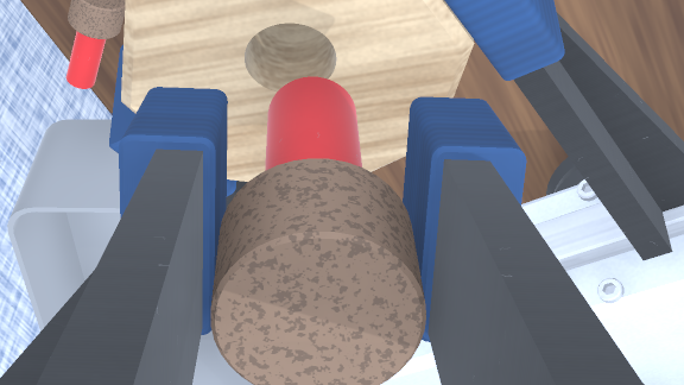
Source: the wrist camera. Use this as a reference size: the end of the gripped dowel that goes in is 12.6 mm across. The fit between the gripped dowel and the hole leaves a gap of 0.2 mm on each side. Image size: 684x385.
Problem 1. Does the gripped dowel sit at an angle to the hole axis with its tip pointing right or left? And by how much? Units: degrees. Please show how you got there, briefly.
Tip at x=312, y=117
30 mm back along its center line: x=315, y=236
If it were straight, that would be at x=311, y=289
The difference has a component of 3.3 px right
At about 8.39 px/mm, that's 3.3 / 8.39 = 0.4 mm
Its back end leans asin(0.4 / 30) = 1° that way, so its tip points left
Final answer: left, 1°
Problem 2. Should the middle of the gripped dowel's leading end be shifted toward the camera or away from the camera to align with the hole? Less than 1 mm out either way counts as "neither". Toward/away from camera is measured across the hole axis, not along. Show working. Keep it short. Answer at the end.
Tip at x=312, y=117, hole at x=290, y=59
Gap along the axis ≈ 5.0 mm
Pushed straight in, it lands at x=312, y=93
Its miss has a component of 33.1 px away from the camera
Scale that way ≈ 5.29 px/mm
Offset = 33.1 / 5.29 = 6.3 mm
Final answer: toward
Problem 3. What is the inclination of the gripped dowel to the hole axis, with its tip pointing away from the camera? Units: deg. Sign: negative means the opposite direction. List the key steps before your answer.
Tip at x=312, y=117
30 mm back along its center line: x=315, y=236
If it were straight, that would be at x=311, y=289
The difference has a component of 44.6 px toward the camera
At about 5.13 px/mm, that's 44.6 / 5.13 = 8.7 mm
Its back end leans asin(8.7 / 30) = 17° that way, so its tip points away from the camera
Final answer: 17
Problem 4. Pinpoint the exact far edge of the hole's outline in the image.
x=290, y=93
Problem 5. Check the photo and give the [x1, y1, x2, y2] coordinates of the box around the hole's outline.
[244, 23, 336, 93]
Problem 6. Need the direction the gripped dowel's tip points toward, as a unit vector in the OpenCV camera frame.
[-0.02, -0.54, 0.84]
